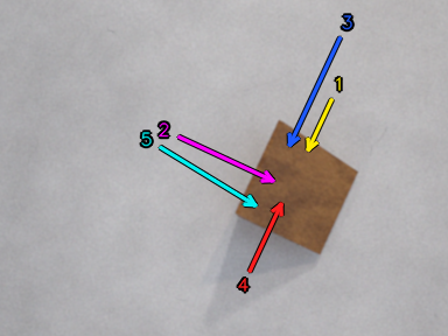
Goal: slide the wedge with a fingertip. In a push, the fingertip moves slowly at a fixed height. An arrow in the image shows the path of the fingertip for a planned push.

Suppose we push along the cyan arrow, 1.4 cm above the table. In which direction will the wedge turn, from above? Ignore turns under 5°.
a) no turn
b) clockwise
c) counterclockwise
c
